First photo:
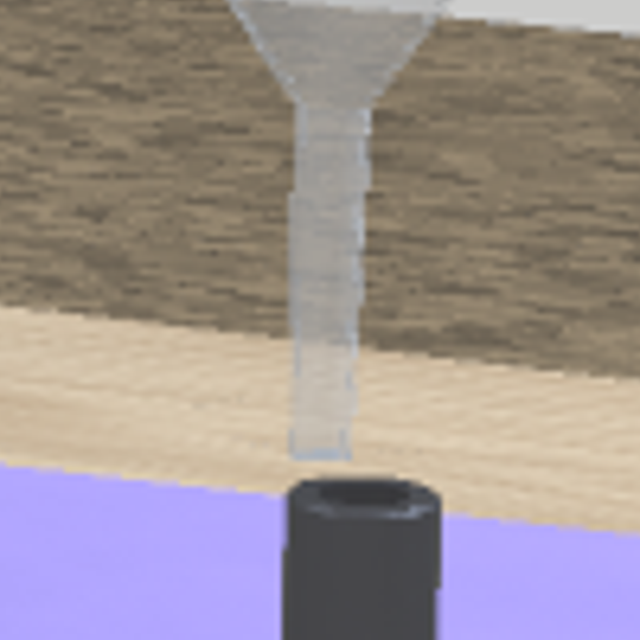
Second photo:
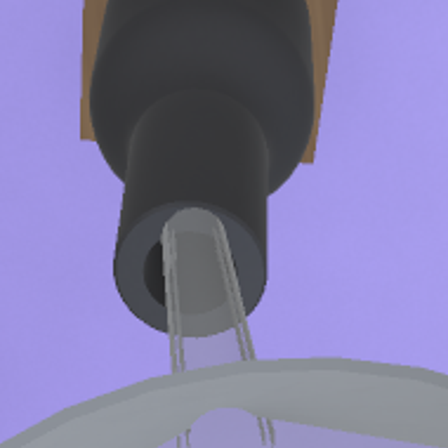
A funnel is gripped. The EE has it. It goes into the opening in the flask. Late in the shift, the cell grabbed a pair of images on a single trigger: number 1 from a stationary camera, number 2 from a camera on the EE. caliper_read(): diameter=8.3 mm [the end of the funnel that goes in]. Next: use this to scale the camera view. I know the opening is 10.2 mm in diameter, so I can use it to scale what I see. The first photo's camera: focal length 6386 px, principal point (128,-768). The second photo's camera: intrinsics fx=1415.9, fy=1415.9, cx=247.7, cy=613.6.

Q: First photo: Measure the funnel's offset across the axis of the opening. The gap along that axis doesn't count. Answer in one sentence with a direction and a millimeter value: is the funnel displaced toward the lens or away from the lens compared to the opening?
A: It is displaced 3.7 mm away from the lens.

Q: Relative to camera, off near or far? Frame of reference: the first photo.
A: Far

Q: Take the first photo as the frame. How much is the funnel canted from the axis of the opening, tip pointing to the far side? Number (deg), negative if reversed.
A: -7

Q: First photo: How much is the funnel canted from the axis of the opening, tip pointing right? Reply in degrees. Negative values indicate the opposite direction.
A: -1

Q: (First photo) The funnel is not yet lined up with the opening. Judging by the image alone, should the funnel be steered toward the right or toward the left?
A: Toward the right

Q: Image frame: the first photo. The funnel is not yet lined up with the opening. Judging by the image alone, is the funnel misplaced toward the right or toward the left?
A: Toward the left
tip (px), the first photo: (320,458)
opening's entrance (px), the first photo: (363,494)
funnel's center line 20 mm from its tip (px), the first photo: (326,269)
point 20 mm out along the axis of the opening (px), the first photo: (368,308)
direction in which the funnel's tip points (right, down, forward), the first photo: [-0.04, 1.00, -0.07]
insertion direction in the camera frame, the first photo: [-0.02, 1.00, 0.05]
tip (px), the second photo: (193,237)
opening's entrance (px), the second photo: (190,273)
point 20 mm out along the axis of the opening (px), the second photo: (182,381)
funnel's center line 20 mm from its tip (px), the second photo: (209,335)
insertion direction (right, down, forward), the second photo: [0.01, -0.70, 0.71]
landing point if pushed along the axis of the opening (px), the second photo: (194,224)
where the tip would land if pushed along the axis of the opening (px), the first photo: (319,484)
